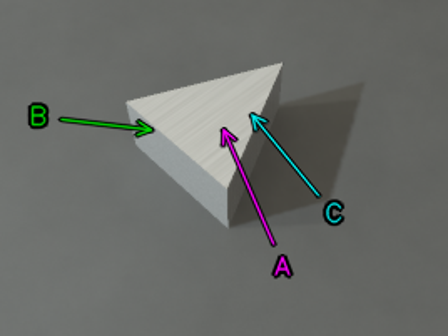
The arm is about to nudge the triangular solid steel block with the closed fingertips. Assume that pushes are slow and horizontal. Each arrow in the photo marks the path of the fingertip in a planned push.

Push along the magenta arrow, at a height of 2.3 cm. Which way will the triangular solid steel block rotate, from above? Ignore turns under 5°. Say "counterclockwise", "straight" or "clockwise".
clockwise
